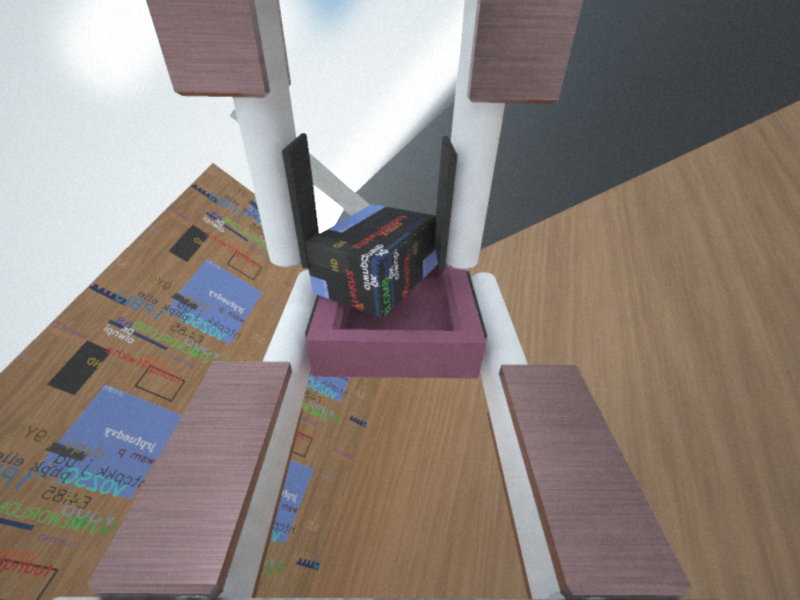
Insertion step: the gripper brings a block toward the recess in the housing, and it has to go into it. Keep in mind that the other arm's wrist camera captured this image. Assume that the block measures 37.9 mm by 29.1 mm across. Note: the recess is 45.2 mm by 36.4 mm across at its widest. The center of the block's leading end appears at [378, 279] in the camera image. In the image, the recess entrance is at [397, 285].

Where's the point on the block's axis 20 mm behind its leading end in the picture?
[374, 229]
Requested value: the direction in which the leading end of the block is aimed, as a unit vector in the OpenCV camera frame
[0.04, 0.83, 0.56]
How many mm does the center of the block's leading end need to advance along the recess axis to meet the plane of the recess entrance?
1.3 mm
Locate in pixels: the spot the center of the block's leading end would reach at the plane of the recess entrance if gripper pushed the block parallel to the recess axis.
[379, 282]
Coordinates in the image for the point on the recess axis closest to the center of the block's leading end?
[397, 282]
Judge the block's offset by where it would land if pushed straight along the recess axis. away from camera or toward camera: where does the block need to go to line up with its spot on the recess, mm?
toward camera, 1.7 mm
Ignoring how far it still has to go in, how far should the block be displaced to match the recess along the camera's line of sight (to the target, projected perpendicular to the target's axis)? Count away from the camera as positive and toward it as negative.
-1.7 mm
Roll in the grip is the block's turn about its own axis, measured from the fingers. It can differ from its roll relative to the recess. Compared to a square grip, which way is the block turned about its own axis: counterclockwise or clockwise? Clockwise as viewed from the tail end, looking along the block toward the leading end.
Clockwise
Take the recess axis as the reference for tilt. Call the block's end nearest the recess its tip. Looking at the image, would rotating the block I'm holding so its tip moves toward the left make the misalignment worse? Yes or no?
No
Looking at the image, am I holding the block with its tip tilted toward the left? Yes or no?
No
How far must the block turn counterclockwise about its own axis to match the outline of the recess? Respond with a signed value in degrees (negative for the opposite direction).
31
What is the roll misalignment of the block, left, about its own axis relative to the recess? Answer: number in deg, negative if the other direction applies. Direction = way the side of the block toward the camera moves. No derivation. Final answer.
31
